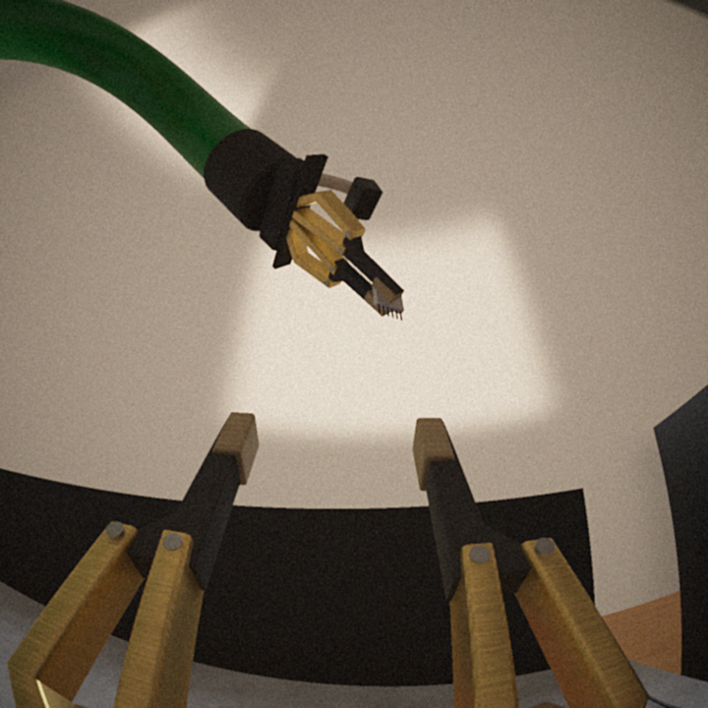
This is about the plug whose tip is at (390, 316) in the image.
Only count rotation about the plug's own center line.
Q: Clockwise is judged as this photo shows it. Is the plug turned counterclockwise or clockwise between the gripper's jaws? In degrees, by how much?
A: Clockwise, 6 degrees
